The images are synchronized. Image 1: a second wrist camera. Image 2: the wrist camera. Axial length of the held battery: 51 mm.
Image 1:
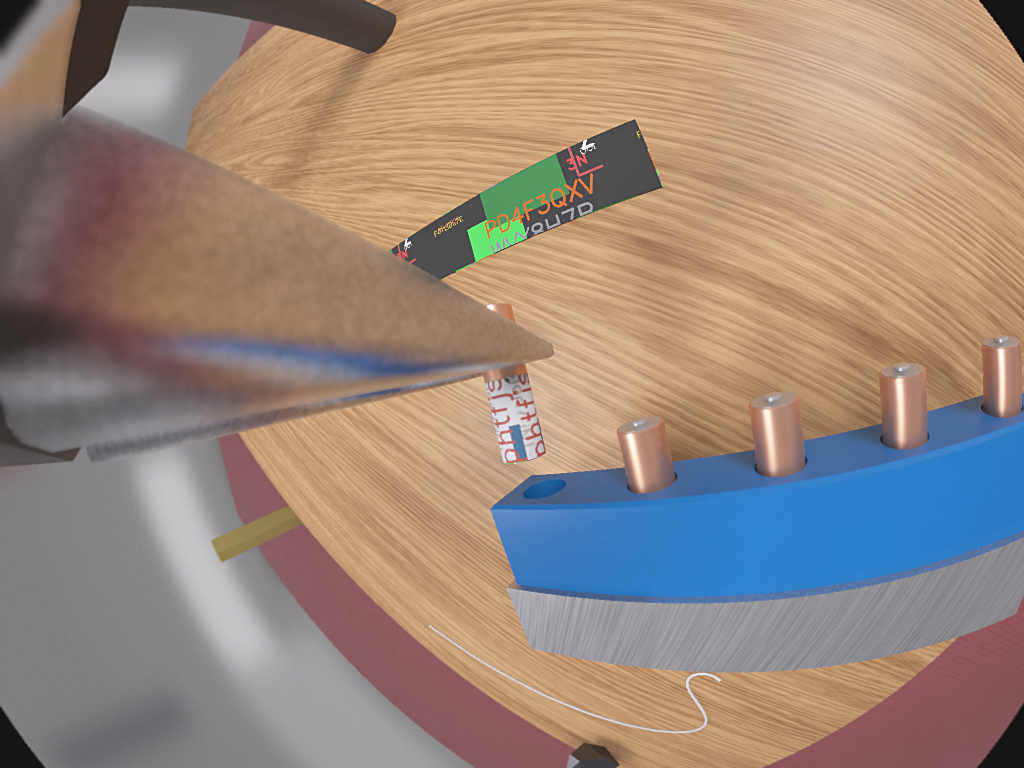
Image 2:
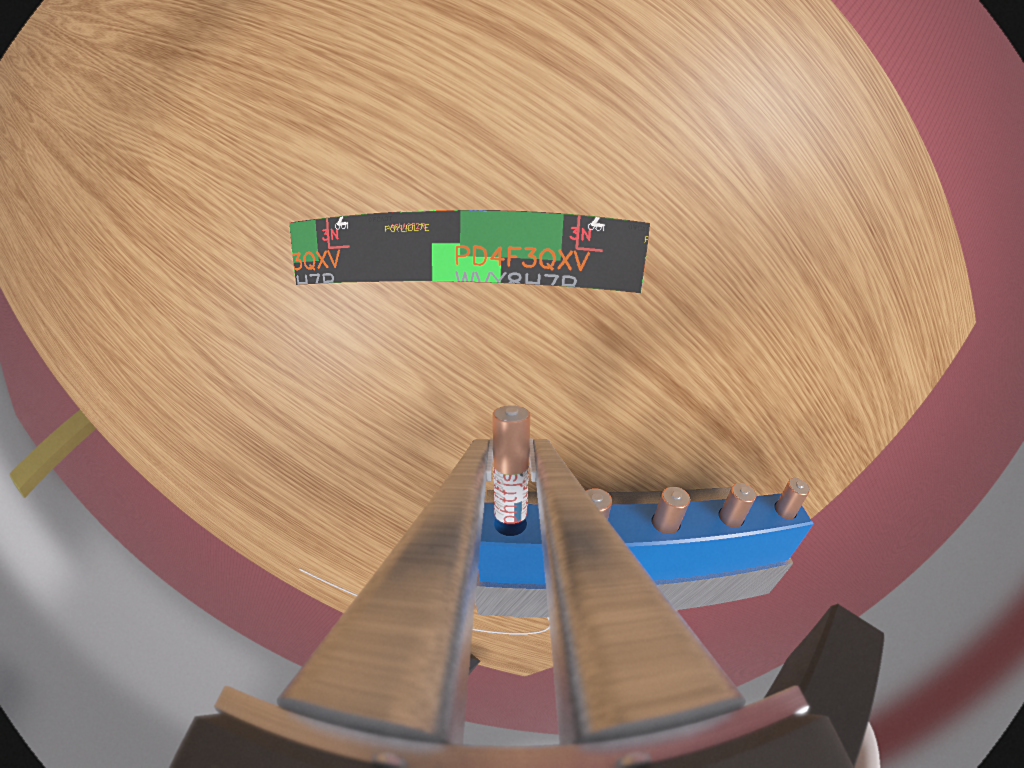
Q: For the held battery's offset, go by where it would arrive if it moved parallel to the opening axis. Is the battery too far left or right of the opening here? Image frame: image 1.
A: left
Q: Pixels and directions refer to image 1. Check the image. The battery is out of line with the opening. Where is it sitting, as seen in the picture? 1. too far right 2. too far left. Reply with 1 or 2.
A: 2
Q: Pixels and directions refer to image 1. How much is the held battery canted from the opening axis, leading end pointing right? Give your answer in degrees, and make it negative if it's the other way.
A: -3
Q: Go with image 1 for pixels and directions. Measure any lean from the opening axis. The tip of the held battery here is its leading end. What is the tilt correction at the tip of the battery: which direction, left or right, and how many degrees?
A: Right, 3°
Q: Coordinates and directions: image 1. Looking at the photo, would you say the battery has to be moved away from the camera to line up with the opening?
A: Yes
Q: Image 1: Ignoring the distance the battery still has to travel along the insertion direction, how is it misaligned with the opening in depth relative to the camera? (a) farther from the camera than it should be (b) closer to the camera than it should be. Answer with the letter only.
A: b
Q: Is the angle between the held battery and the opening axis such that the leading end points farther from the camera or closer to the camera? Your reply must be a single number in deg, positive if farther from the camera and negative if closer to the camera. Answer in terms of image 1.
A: -5
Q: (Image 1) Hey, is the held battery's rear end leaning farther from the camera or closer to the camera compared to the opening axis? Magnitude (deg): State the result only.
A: Farther, 5 degrees
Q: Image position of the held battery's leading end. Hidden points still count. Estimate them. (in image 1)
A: [524, 457]
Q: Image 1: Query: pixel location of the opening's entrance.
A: [544, 488]
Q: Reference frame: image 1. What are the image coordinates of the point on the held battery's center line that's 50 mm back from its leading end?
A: [490, 309]
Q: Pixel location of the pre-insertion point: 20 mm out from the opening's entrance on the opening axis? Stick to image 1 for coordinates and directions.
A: [528, 435]
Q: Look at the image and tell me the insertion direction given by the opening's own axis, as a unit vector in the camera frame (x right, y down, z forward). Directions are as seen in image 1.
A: [0.29, 0.96, 0.07]
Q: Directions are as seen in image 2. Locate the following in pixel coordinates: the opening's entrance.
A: [510, 523]
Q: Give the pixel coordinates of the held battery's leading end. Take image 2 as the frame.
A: [510, 513]
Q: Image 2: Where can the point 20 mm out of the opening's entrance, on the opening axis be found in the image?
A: [510, 494]
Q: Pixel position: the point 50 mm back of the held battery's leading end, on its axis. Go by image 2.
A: [511, 413]
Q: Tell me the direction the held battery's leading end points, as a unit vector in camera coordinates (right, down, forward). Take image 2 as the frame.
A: [-0.01, 0.93, 0.38]
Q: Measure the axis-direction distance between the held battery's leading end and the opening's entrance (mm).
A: 14.3 mm
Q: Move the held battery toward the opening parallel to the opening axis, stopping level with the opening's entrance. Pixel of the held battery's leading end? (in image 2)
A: [510, 533]
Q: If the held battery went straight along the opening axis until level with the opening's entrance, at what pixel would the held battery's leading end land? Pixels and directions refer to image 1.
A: [536, 496]
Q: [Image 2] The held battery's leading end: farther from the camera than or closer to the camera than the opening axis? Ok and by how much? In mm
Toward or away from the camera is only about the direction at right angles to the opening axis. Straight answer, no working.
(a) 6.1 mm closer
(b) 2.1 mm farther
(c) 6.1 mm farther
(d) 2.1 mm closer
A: a
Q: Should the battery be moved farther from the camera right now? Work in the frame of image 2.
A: Yes
